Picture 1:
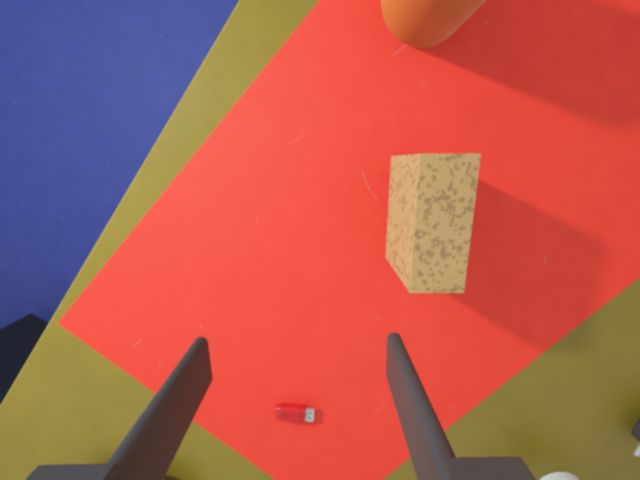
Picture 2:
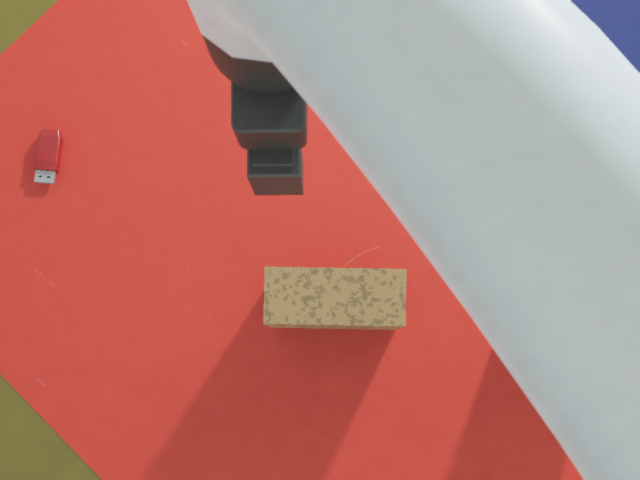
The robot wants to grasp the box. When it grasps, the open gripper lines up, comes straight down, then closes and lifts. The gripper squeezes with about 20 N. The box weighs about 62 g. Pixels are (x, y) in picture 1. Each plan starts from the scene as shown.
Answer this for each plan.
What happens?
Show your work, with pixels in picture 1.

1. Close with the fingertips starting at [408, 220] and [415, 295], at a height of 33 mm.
Way in: a finger hits the box at [441, 231].
Answer: A finger hits the box on the way in.

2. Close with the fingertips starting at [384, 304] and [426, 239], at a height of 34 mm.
Way in: a finger hits the box at [460, 262].
Answer: A finger hits the box on the way in.

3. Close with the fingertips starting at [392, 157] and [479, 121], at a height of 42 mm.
Way in: clear.
The fingers overlap it by 37 mm from their tips.
They meet a corner or a slope.
That's too steep for friction to hold.
Answer: It slips out as the fingers close.

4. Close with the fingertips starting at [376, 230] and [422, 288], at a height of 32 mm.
Way in: clear.
The fingers overlap it by 47 mm from their tips.
They meet a corner or a slope.
That's too steep for friction to hold.
Answer: It slips out as the fingers close.

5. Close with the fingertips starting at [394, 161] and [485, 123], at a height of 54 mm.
Way in: clear.
The fingers overlap it by 25 mm from their tips.
They meet a corner or a slope.
That's too steep for friction to hold.
Answer: It slips out as the fingers close.
